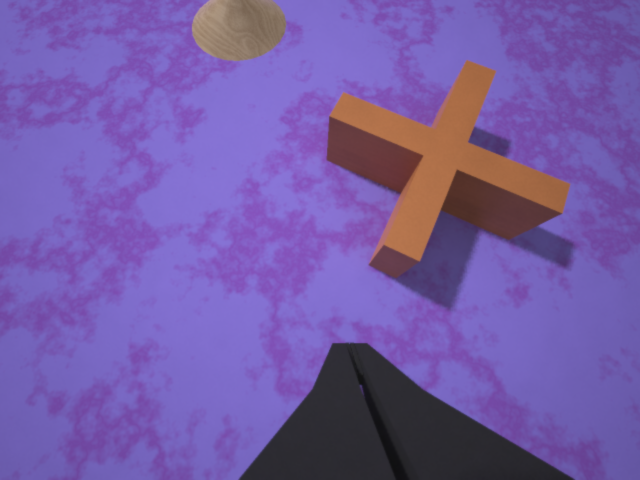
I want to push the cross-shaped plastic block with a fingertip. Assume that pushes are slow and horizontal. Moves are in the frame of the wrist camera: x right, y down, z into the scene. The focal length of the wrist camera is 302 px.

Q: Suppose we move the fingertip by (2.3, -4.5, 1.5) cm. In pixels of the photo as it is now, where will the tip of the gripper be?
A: (396, 238)

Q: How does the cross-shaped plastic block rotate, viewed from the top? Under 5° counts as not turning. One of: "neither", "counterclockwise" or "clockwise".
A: neither

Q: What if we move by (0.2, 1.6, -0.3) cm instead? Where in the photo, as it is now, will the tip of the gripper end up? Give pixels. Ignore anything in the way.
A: (354, 390)

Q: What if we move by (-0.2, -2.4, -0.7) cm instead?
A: (346, 293)
